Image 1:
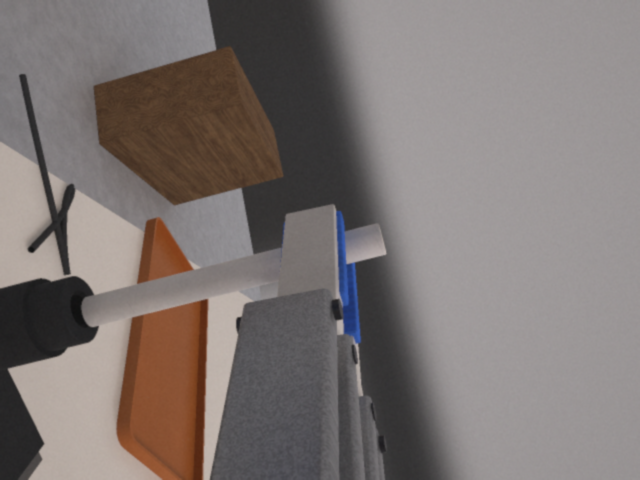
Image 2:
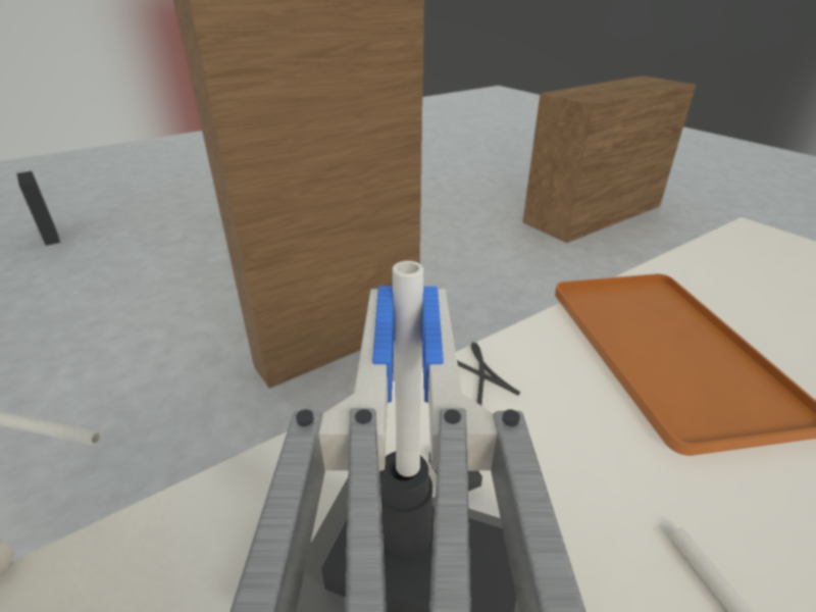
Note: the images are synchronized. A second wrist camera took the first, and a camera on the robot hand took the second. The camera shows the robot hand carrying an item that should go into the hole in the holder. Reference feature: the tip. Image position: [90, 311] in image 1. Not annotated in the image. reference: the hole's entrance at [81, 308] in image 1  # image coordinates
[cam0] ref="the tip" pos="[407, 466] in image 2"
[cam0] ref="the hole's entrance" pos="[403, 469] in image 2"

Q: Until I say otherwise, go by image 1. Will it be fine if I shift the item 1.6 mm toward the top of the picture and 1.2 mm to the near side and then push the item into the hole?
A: Yes. It's already straight, so go ahead.
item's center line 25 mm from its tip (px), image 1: [161, 294]
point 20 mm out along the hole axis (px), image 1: [138, 294]
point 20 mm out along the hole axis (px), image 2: [403, 438]
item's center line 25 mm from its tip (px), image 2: [407, 426]
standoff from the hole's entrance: 2.0 mm
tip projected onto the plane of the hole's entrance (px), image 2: [407, 469]
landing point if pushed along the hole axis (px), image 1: [84, 313]
